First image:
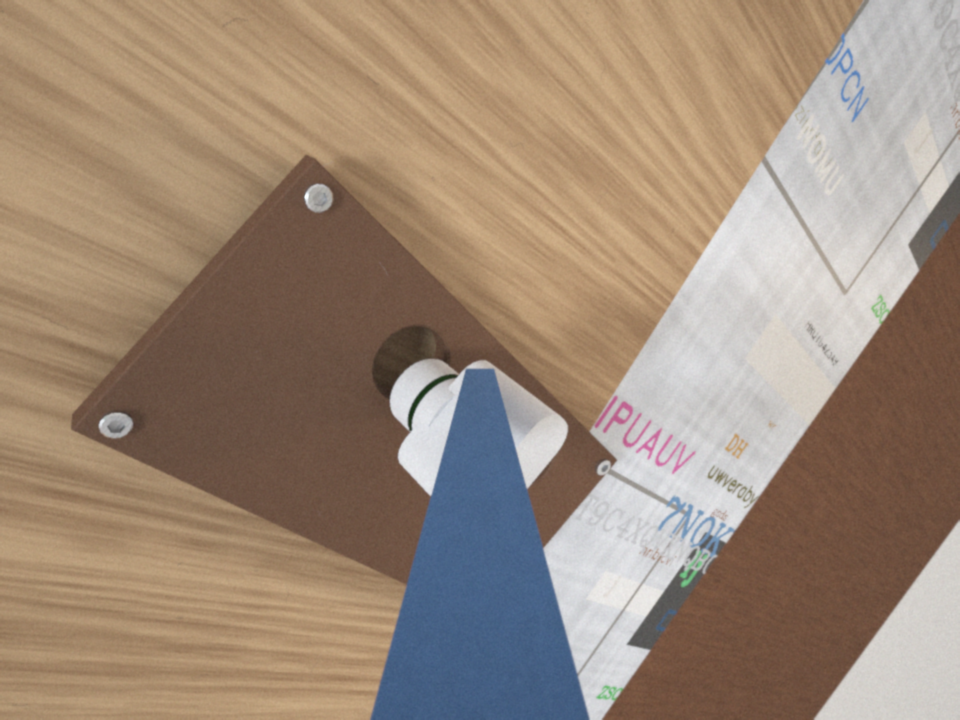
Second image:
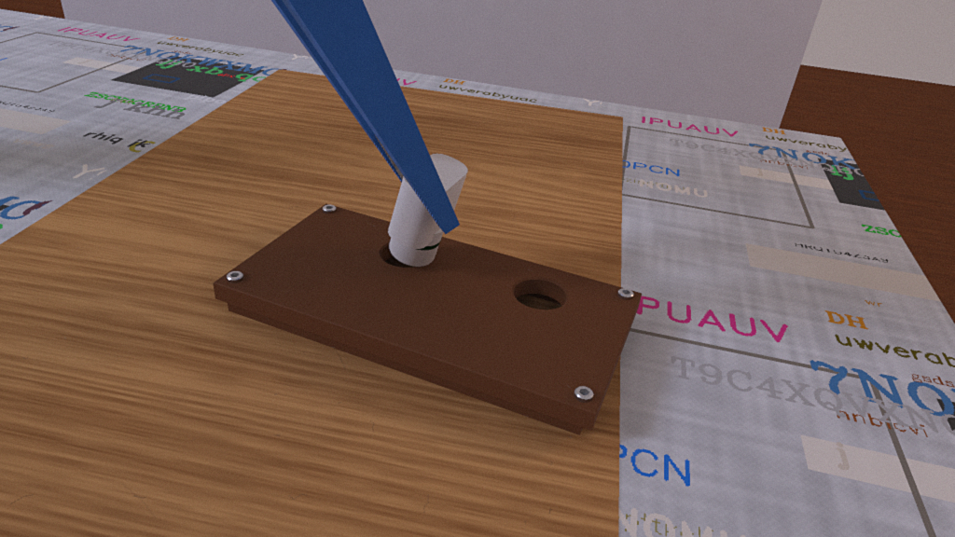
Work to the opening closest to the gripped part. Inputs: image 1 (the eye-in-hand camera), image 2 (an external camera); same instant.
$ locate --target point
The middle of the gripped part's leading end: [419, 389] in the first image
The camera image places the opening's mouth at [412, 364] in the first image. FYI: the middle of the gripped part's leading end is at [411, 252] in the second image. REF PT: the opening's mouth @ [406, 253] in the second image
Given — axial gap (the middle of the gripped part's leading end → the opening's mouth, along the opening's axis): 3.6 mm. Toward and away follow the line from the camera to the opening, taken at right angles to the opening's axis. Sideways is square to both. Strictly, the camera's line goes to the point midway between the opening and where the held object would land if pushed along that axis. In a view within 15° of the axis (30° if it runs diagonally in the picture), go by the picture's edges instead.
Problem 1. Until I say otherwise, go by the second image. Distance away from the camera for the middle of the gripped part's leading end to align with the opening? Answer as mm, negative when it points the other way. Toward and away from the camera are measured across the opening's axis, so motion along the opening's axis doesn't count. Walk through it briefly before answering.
The second image: tip at [411, 252], opening at [406, 253]
The first image: tip at [419, 389], opening at [412, 364]
Let g be the gap along the axis, d the offset away from the second image's camera, and s the offset to the right in the second image
s ≈ 2.1 mm
In the second image it looks 0.4 mm out along the axis: 0.85 g + 0.52 d = 0.4
In the first image it looks 3.3 mm across the axis (down is positive): -0.87 d - 0.5 s = 3.3
Solving: g = 3.5 mm, d = -5.0 mm
Final answer: 5.0

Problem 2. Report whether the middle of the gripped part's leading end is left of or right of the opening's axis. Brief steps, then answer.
Tip at [411, 252], opening at [406, 253]
Gap along the axis ≈ 3.6 mm
Pushed straight in, it lands at [411, 259]
Its miss has a component of 5.3 px right
Scale that way ≈ 2.52 px/mm
Offset = 5.3 / 2.52 = 2.1 mm
Final answer: right

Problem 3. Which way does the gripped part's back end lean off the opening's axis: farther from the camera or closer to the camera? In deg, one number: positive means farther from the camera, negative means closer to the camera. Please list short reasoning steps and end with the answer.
If it were straight, the gripped part would be seen about 59° from end-on
It's seen about 54° from end-on
Its back end leans 59 - 54 = 5° closer to the camera, so its tip points farther from the camera
Final answer: -5

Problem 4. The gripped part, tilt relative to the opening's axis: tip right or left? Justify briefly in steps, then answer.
Tip at [411, 252]
10 mm back along its center line: [418, 231]
If it were straight, that would be at [412, 229]
The difference has a component of 5.8 px right
At about 2.61 px/mm, that's 5.8 / 2.61 = 2.2 mm
Its back end leans asin(2.2 / 10) = 13° that way, so its tip points left
Final answer: left
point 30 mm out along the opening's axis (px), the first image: [469, 418]
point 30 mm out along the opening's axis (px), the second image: [408, 185]
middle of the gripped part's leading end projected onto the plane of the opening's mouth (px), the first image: [413, 383]
